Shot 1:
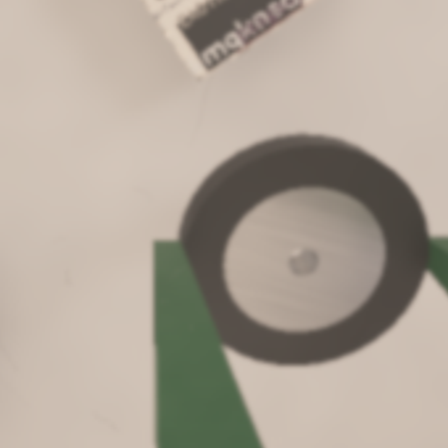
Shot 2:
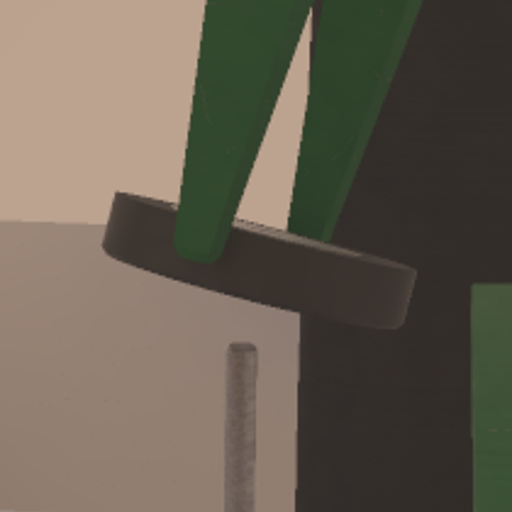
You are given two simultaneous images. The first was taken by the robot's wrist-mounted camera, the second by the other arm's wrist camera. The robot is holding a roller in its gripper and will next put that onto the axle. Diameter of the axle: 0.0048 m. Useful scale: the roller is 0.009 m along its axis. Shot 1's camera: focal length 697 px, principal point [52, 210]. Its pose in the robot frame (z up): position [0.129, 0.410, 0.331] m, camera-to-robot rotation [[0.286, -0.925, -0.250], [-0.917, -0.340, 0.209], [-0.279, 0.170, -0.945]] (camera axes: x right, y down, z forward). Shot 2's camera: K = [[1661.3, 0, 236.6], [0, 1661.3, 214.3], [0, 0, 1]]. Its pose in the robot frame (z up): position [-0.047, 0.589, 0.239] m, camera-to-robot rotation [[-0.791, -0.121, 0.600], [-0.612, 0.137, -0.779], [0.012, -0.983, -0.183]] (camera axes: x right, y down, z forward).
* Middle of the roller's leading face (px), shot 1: [291, 243]
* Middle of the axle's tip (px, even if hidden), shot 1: [291, 228]
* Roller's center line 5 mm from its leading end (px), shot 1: [297, 253]
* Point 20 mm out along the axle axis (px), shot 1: [296, 248]
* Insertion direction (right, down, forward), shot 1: [0.28, -0.17, 0.95]
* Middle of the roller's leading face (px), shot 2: [250, 289]
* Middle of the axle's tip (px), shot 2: [241, 345]
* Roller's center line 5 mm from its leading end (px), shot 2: [259, 257]
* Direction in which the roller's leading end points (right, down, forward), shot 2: [-0.25, 0.97, 0.03]
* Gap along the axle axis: 9.0 mm
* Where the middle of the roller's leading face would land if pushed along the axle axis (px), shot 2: [250, 346]
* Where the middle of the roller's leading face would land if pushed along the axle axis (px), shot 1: [289, 235]
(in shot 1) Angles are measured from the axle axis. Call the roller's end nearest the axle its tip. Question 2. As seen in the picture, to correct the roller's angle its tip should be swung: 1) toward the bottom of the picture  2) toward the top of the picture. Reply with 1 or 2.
1
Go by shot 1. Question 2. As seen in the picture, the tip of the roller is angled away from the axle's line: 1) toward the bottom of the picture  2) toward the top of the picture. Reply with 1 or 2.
2
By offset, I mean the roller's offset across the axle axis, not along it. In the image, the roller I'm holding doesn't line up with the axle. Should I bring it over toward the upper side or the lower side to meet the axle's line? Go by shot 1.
upper
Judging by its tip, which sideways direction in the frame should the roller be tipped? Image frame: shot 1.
Right
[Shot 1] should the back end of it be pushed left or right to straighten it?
left
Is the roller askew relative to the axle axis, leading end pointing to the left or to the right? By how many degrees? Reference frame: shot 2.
Left, 14°
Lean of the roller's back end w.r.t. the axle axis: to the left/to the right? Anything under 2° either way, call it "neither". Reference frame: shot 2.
Right
